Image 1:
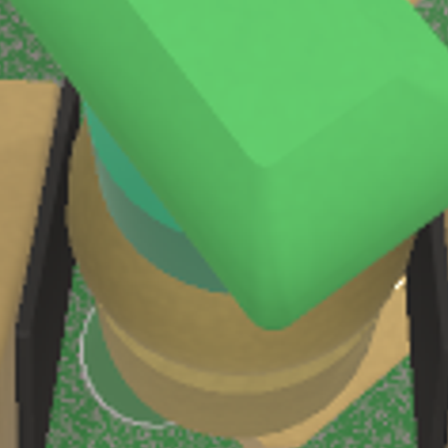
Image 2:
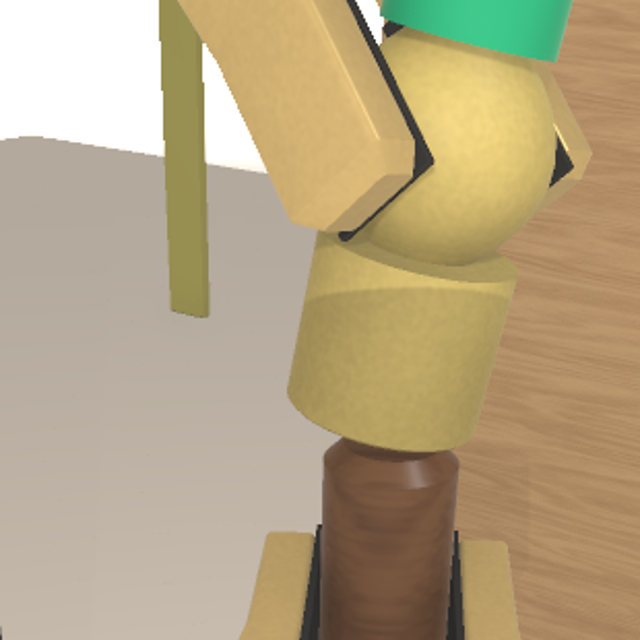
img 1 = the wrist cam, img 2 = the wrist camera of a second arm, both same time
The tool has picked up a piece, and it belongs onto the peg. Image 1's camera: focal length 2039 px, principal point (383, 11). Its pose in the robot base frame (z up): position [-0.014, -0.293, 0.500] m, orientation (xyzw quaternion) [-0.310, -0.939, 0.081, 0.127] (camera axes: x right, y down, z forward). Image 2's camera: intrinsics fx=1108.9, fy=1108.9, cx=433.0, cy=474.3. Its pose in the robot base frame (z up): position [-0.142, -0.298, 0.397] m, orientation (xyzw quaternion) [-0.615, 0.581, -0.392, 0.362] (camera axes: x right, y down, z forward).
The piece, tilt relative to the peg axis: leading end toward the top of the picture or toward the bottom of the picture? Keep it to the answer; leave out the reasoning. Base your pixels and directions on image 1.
Down
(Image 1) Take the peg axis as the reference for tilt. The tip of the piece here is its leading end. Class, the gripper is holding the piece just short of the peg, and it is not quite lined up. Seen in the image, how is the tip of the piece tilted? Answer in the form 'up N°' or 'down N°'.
down 8°
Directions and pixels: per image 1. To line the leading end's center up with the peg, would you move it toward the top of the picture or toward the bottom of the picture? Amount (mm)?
Up, 2 mm
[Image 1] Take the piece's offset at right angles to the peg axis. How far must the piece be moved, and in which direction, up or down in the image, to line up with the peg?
2 mm up
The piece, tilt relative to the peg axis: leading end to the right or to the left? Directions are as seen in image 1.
Right
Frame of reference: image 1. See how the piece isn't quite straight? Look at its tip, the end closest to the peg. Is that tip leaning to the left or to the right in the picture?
Right
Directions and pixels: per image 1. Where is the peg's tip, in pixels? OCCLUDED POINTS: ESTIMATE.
(245, 272)
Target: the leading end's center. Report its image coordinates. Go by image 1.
(239, 299)
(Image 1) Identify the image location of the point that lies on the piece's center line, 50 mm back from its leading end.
(248, 68)
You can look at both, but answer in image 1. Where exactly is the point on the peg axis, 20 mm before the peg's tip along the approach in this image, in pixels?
(279, 242)
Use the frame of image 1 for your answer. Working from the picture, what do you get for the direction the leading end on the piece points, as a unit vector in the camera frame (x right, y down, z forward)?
[-0.08, 0.36, 0.93]
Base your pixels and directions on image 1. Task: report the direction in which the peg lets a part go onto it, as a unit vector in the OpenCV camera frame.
[-0.17, 0.22, 0.96]
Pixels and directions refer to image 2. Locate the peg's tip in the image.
(392, 442)
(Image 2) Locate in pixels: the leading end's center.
(381, 409)
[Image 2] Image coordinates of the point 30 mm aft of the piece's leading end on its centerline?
(451, 113)
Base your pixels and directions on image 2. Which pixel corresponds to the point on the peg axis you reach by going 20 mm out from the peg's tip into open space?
(401, 247)
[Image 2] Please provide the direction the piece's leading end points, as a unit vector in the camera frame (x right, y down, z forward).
[-0.23, 0.88, 0.41]
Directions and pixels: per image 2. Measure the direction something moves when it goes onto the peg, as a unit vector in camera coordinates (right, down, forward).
[-0.06, 0.91, 0.41]
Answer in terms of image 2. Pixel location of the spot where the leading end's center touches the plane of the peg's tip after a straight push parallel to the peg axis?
(380, 434)
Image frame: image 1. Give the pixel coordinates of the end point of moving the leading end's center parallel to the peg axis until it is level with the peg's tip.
(235, 302)
